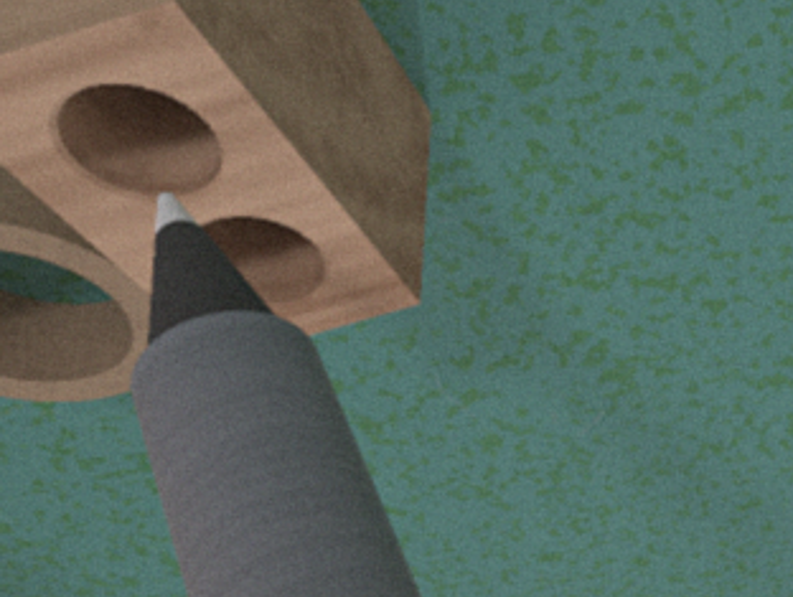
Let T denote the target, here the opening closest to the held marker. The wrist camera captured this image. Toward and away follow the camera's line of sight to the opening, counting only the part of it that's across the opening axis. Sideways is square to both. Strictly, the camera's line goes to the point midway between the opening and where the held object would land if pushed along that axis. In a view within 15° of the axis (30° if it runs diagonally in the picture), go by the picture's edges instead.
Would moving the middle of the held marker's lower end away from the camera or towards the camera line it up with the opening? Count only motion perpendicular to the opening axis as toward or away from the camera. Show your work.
Leading end at [166, 198], opening at [141, 146]
Gap along the axis ≈ 11.0 mm
Pushed straight in, it lands at [185, 129]
Its miss has a component of 30.0 px towards the camera
Scale that way ≈ 6.82 px/mm
Offset = 30.0 / 6.82 = 4.4 mm
Final answer: Away
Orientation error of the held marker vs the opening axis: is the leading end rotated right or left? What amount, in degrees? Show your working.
Leading end at [166, 198]
30 mm back along its center line: [238, 401]
If it were straight, that would be at [102, 438]
The difference has a component of 118.3 px right
At about 13.37 px/mm, that's 118.3 / 13.37 = 8.8 mm
Its tail end leans asin(8.8 / 30) = 17° that way, so its leading end points left
Final answer: 17° left
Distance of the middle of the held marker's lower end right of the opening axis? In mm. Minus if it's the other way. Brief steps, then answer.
Leading end at [166, 198], opening at [141, 146]
Gap along the axis ≈ 11.0 mm
Pushed straight in, it lands at [185, 129]
Its miss has a component of 37.5 px right
Scale that way ≈ 11.06 px/mm
Offset = 37.5 / 11.06 = 3.4 mm
Final answer: 3.4
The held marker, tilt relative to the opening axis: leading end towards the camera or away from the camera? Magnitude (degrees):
13° away
